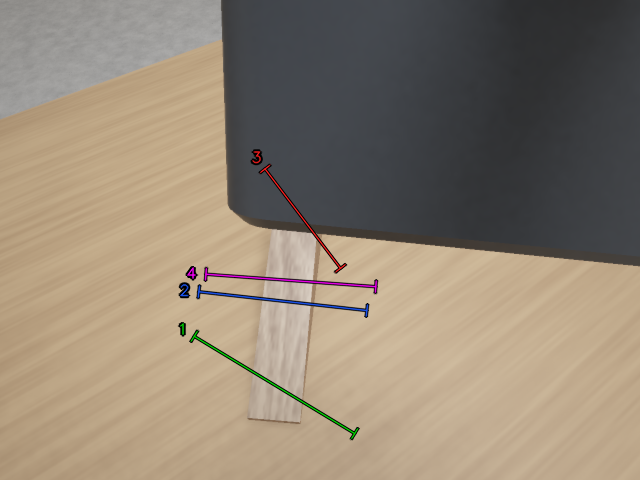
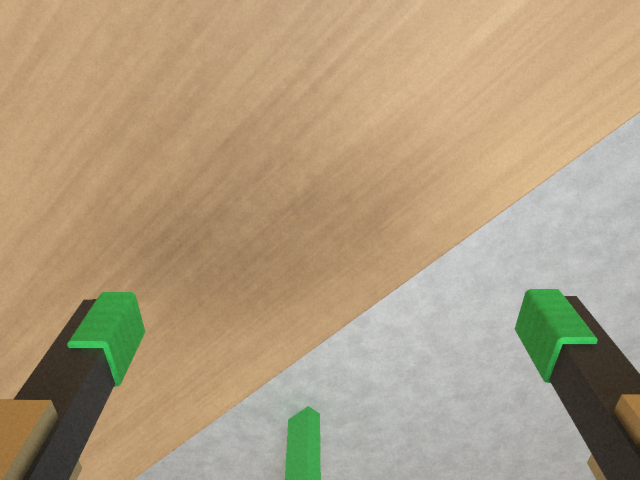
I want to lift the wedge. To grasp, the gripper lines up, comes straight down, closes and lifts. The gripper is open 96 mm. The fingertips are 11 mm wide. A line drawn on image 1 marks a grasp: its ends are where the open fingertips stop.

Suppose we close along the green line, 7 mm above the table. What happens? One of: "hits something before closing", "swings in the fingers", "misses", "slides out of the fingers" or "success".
slides out of the fingers
